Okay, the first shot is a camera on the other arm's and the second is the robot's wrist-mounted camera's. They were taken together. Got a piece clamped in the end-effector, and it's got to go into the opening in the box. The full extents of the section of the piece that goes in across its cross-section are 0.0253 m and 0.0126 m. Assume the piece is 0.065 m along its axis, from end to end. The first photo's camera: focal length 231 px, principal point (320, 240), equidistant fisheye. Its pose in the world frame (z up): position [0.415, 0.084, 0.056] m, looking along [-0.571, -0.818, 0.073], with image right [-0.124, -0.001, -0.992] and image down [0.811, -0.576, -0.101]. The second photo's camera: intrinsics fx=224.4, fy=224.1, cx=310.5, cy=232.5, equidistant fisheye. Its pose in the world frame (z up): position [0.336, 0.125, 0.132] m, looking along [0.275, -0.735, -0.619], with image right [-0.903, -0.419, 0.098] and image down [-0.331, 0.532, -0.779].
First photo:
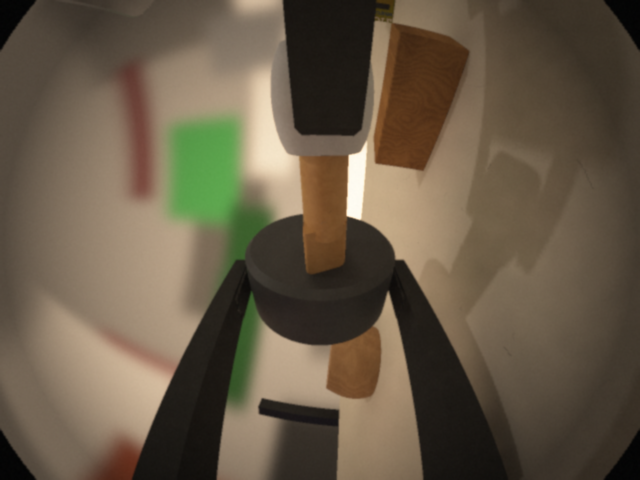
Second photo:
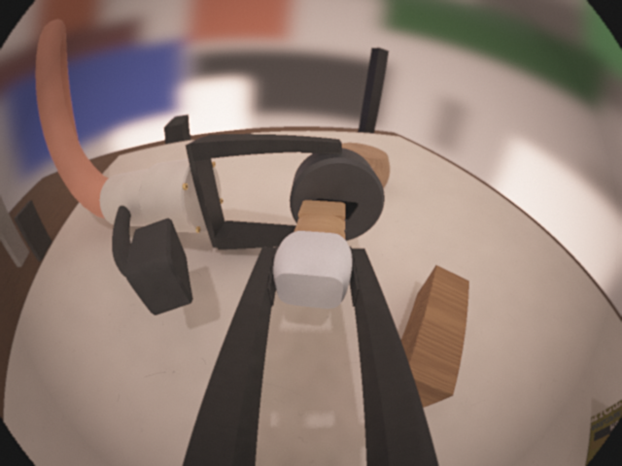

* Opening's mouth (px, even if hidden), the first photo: (327, 242)
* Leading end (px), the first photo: (325, 250)
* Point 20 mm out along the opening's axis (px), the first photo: (329, 194)
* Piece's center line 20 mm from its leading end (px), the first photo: (324, 200)
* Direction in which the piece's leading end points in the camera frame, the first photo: [0.03, 0.79, 0.61]
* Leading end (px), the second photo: (323, 210)
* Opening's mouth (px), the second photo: (336, 210)
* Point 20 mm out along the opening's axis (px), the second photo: (339, 228)
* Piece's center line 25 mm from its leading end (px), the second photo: (319, 233)
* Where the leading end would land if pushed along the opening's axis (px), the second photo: (323, 208)
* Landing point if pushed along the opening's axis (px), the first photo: (325, 254)
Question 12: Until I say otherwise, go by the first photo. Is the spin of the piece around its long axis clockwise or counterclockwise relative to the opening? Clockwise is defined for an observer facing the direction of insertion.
Counterclockwise
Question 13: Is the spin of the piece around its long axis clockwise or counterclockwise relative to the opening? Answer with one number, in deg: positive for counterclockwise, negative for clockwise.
6
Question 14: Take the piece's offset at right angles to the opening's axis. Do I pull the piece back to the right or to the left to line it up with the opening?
right
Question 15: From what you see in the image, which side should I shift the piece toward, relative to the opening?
The right
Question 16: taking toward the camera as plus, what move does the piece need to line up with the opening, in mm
-7.8 mm
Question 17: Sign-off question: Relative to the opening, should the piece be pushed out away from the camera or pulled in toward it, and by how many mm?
Out away from the camera, 7.8 mm
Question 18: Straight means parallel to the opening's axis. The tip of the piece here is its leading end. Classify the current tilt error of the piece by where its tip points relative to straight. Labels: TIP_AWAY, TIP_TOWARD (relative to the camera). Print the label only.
TIP_AWAY
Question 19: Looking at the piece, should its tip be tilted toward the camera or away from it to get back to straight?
toward
